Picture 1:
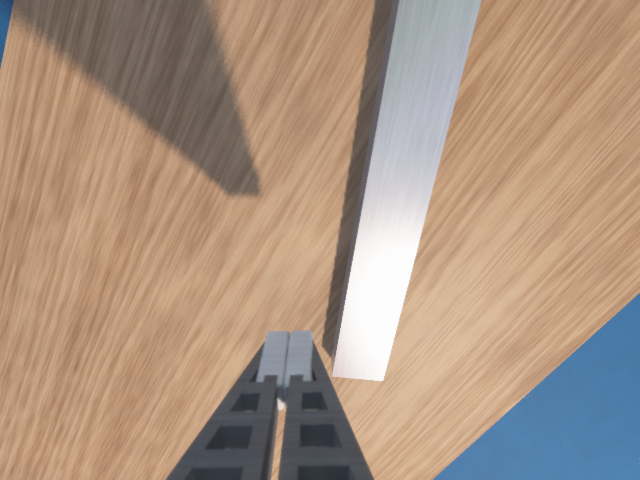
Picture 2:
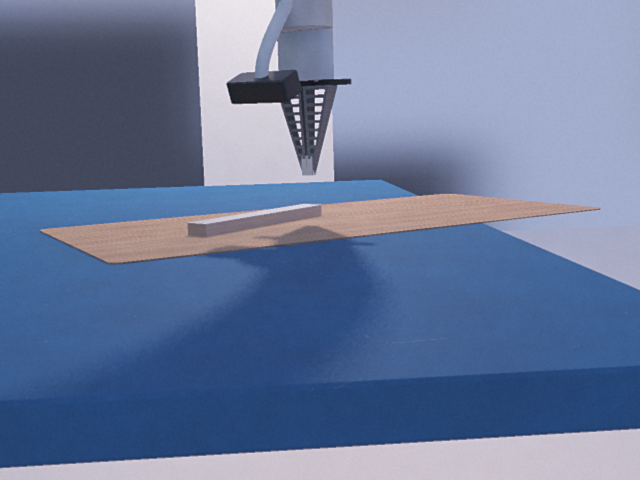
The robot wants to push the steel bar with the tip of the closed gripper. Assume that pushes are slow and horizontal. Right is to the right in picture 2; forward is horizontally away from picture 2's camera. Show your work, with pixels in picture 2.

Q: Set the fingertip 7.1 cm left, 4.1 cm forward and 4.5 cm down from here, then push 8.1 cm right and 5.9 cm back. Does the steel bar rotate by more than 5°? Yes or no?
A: Center of mass: [259, 218]
Path: [248, 214] to [319, 217]
Looking along the push, its line passes 3.6 cm left of the center of mass.
Pushing on the left turns it clockwise.
Answer: Yes
